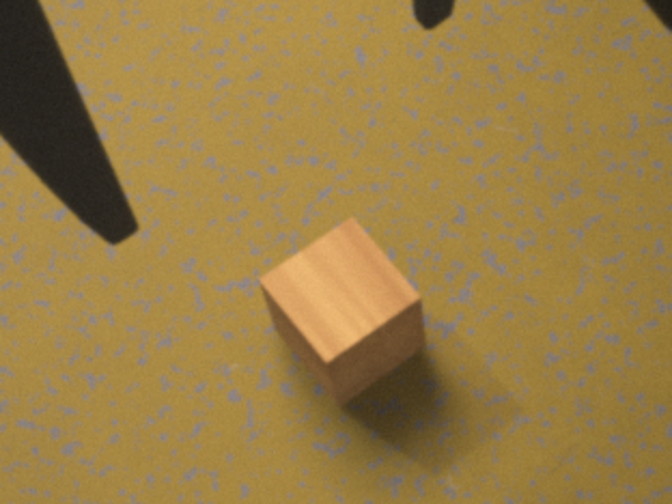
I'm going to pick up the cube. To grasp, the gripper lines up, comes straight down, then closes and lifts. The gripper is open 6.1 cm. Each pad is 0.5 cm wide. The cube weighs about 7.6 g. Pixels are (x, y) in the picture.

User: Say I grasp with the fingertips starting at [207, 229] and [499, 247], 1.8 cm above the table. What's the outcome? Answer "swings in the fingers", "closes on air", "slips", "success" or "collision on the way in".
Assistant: slips
